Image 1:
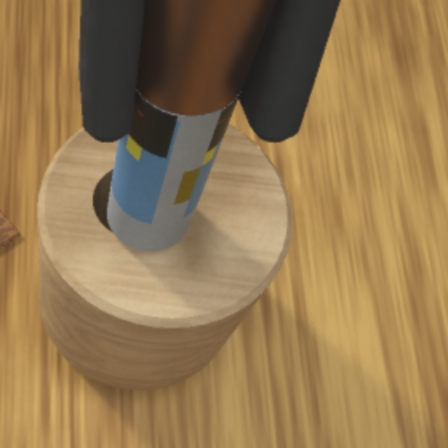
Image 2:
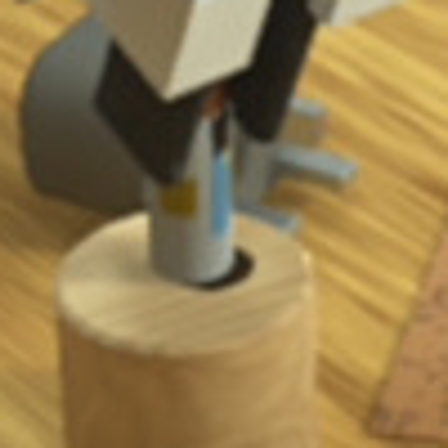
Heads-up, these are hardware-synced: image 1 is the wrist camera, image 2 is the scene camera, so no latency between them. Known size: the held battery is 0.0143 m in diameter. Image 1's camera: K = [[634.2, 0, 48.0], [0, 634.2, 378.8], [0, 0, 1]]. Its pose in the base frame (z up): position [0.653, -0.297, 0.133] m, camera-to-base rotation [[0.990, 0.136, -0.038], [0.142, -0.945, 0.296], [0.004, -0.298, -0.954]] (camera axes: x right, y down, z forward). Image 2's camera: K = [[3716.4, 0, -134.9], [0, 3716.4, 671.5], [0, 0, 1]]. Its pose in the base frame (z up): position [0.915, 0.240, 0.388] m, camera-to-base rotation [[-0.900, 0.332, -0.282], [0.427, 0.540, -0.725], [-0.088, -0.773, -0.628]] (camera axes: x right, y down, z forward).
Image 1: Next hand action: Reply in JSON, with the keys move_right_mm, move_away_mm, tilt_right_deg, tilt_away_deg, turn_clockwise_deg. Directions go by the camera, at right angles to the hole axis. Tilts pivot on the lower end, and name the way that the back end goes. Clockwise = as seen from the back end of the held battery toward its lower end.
{"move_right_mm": -2.8, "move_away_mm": 2.5, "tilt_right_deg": 1, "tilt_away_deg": -1, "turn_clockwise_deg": 0}
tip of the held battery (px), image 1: (148, 216)
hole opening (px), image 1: (135, 201)
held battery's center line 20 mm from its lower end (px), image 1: (169, 136)
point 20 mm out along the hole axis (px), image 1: (154, 122)
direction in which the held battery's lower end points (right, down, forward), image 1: [0.00, 0.32, 0.95]
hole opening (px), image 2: (211, 266)
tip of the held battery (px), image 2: (190, 261)
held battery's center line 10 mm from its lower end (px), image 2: (189, 212)
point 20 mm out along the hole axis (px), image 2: (207, 165)
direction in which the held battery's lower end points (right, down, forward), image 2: [0.07, 0.76, 0.64]
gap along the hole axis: 0.3 mm
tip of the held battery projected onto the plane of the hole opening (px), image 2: (190, 263)
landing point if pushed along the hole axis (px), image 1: (148, 217)
